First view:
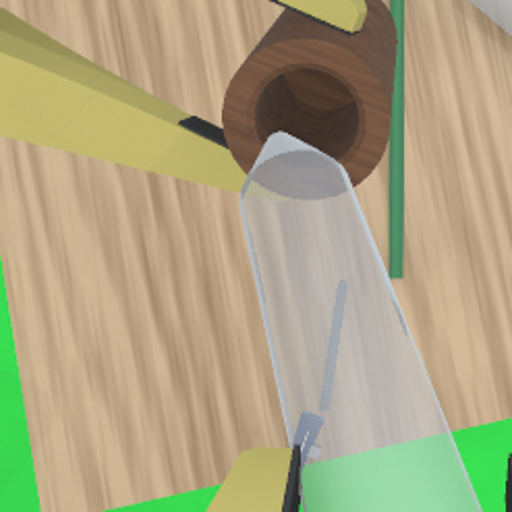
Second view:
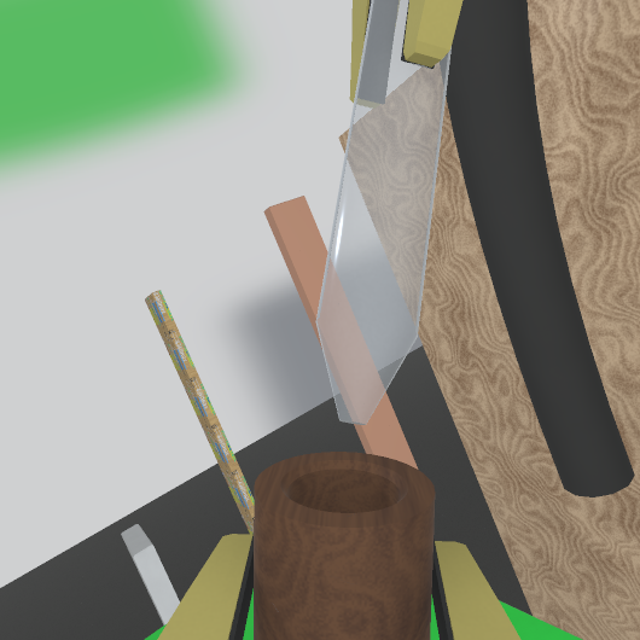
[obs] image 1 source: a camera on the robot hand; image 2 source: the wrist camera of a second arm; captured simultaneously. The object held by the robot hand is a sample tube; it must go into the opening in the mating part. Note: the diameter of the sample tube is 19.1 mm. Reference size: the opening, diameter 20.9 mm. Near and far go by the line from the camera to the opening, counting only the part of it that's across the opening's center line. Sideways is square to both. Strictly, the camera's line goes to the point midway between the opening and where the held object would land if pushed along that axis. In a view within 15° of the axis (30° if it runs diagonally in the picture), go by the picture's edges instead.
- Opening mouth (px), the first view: (306, 121)
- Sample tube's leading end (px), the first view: (279, 142)
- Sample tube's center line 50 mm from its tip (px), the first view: (338, 337)
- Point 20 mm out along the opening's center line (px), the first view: (292, 155)
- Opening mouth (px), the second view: (344, 483)
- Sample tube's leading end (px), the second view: (352, 422)
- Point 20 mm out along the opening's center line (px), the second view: (345, 377)
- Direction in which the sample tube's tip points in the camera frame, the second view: [-0.16, 0.95, -0.27]
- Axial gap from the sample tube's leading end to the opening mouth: 12.6 mm
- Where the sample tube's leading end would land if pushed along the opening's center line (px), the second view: (351, 490)
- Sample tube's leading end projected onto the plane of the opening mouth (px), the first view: (288, 122)

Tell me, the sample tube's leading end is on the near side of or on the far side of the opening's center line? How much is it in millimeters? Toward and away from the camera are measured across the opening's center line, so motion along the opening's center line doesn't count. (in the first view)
Far side, 1.5 mm

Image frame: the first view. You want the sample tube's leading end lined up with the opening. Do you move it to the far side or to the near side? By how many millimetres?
Near side, 1.5 mm

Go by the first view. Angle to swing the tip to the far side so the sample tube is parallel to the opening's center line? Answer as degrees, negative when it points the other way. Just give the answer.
+7

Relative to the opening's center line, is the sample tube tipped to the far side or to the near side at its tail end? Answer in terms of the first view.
Far side

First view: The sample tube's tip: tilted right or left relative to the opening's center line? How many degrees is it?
Left, 21°

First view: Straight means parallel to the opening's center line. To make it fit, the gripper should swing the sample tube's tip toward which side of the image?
Right

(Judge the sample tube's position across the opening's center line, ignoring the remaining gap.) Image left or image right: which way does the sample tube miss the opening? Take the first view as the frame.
Image left
